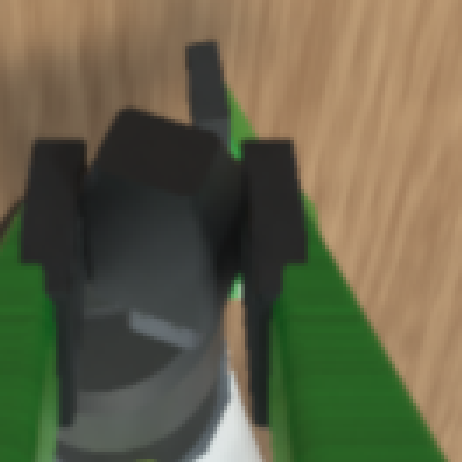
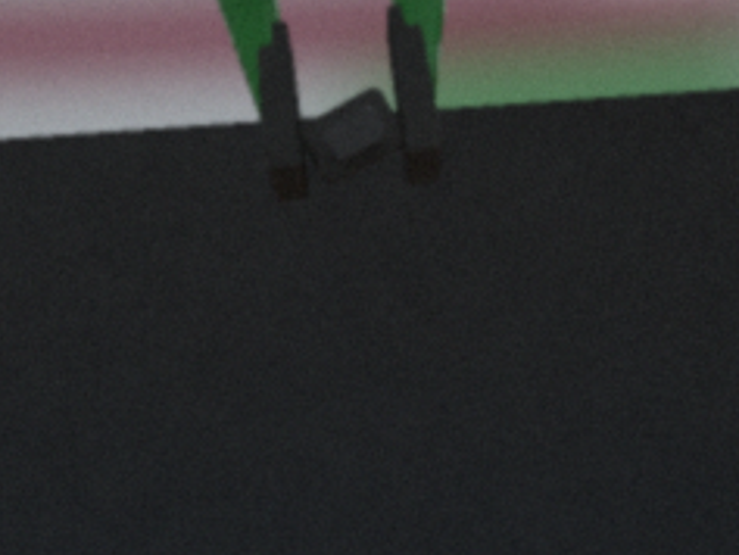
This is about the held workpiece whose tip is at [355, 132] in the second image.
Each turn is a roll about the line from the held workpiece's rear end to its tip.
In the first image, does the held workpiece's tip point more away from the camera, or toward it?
away

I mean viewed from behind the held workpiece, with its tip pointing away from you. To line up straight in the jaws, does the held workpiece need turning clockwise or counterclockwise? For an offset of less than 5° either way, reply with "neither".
counterclockwise
